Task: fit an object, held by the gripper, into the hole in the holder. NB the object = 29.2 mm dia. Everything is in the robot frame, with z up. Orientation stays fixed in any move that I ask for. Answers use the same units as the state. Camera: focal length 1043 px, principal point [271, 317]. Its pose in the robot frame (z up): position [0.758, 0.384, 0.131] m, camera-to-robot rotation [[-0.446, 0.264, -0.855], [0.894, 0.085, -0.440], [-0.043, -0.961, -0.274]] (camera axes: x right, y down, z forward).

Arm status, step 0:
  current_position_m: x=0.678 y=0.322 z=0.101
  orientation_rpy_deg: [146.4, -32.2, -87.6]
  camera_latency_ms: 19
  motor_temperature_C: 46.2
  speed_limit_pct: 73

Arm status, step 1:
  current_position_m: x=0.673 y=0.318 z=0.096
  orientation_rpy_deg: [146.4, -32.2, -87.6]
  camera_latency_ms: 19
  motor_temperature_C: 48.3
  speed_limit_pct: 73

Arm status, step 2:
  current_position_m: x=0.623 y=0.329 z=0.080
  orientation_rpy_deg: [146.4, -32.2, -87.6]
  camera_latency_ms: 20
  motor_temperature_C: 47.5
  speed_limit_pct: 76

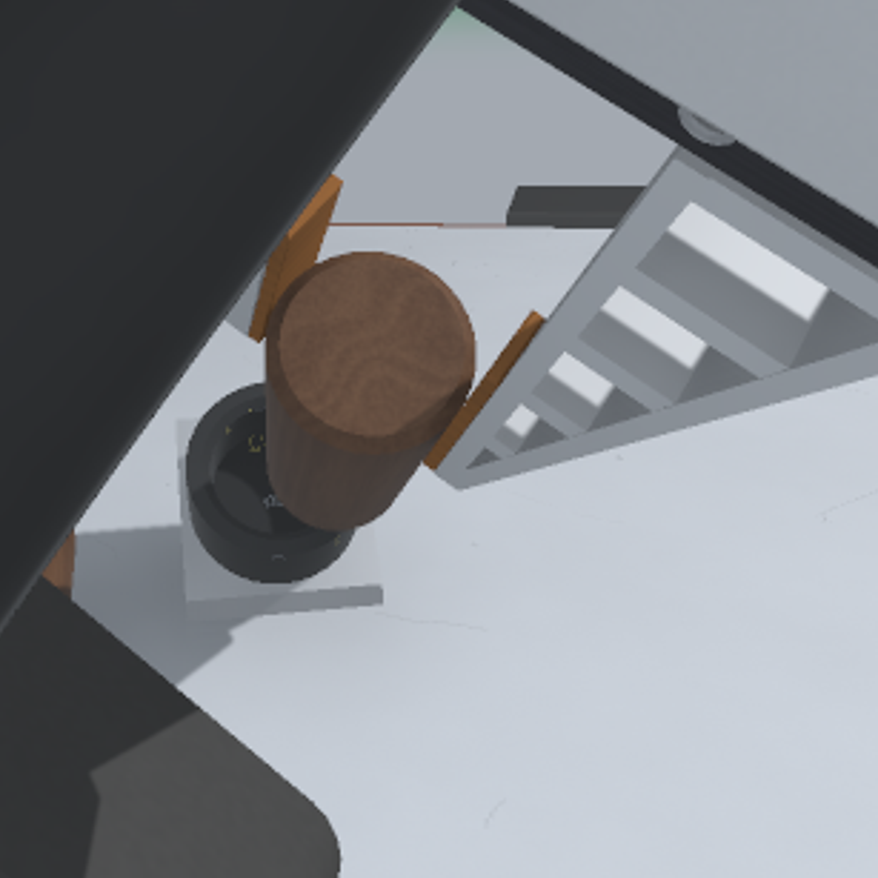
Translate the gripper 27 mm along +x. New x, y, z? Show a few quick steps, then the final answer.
Now at x=0.623 y=0.329 z=0.080
Move by x=0.027 y=0.000 z=0.000
x: 0.623 + 0.027 = 0.650
y: 0.329 + 0.000 = 0.329
z: 0.080 + 0.000 = 0.080
Answer: x=0.650 y=0.329 z=0.080
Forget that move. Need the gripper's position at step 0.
x=0.678 y=0.322 z=0.101
